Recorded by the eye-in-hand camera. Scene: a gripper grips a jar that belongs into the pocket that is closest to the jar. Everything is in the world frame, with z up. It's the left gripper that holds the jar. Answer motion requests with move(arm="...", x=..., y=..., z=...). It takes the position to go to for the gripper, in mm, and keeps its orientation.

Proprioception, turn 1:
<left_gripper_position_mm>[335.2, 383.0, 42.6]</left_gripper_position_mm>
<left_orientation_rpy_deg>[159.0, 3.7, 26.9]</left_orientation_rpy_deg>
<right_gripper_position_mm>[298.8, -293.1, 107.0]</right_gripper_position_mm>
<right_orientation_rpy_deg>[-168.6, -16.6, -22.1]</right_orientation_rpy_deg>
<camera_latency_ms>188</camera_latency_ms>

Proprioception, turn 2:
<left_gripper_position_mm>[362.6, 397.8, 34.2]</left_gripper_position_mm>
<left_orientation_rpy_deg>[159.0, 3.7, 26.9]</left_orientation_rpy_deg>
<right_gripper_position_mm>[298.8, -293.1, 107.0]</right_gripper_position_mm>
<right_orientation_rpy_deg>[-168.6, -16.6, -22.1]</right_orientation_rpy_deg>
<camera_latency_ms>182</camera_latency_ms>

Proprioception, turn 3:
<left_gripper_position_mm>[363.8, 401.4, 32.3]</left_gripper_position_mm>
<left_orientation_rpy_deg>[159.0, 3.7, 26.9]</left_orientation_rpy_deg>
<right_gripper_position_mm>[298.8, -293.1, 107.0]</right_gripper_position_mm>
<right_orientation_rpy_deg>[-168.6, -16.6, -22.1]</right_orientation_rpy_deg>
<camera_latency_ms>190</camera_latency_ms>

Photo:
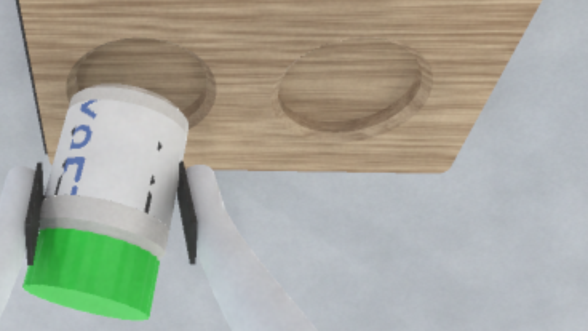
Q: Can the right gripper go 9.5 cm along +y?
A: move(arm="right", x=298.8, y=-198.1, z=107.0)

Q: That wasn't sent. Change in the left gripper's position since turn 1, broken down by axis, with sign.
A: [28.6, 18.4, -10.3]
